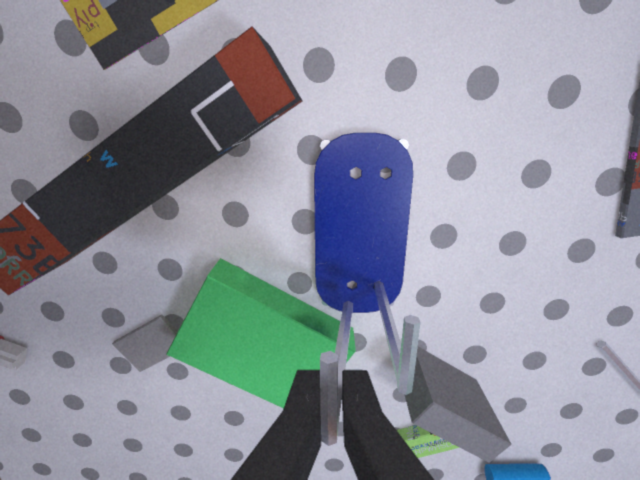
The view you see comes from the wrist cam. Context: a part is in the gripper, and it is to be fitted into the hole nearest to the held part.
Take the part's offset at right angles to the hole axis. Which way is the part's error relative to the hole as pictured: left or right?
Left
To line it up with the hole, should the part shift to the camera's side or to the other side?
the camera's side
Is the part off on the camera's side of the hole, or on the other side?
the other side
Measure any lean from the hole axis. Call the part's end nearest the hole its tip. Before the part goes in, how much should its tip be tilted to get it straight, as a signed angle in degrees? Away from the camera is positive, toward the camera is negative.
-4°
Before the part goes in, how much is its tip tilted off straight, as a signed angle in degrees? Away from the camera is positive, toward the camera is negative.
+4°
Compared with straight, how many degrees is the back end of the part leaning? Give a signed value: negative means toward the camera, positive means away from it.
-4°
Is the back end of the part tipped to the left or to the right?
left
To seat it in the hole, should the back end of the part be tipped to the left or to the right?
right
